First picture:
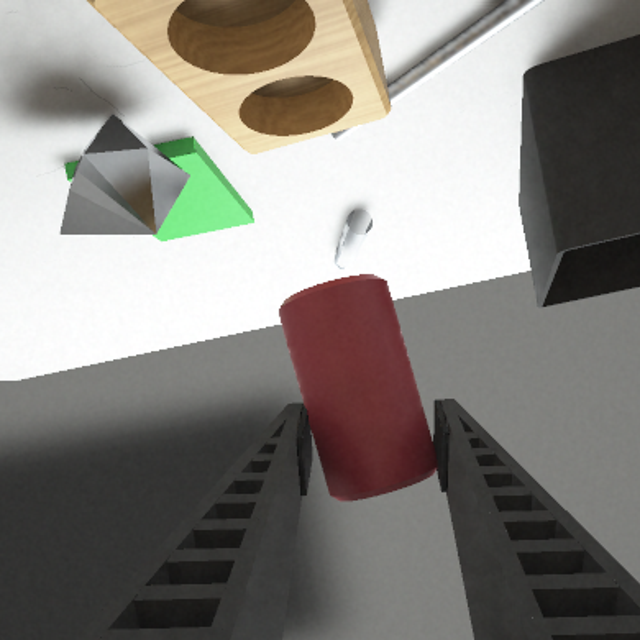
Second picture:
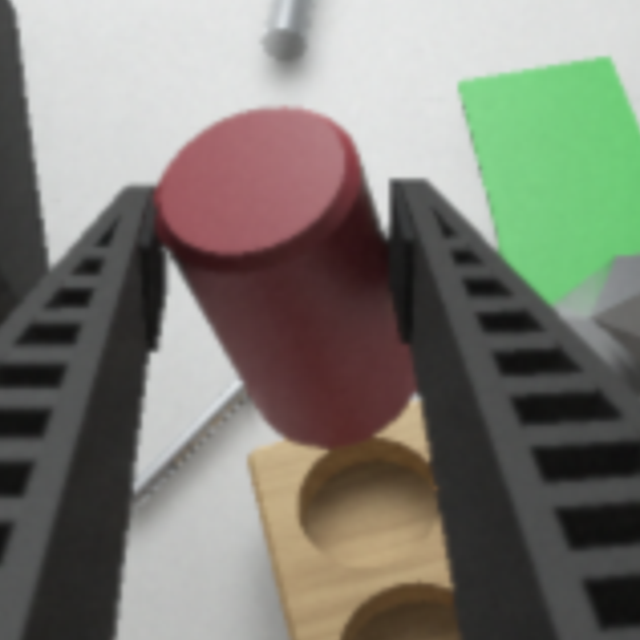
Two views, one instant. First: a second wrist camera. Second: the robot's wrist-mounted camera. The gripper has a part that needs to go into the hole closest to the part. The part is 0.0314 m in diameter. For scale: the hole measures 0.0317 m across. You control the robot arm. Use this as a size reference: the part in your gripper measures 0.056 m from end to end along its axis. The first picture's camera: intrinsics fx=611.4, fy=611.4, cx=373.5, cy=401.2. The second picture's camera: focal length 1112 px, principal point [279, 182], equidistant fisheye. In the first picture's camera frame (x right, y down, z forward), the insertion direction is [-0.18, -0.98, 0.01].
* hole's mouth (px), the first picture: [296, 108]
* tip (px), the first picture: [331, 290]
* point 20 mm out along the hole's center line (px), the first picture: [310, 179]
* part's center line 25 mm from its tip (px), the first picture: [355, 377]
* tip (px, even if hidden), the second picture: [338, 377]
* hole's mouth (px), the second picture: [368, 500]
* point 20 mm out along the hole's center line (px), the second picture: [358, 459]
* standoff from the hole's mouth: 50.9 mm
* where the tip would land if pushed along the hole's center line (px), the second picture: [368, 495]
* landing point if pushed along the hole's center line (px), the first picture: [297, 110]
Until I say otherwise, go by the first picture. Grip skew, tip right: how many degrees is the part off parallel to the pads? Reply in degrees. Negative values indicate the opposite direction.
-14
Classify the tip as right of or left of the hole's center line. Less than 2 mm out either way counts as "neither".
neither
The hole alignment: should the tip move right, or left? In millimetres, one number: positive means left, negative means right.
+0.1
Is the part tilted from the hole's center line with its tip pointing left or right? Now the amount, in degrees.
left, 5 degrees
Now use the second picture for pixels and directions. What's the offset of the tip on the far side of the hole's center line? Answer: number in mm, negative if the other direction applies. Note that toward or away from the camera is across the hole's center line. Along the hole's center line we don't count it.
+1.2
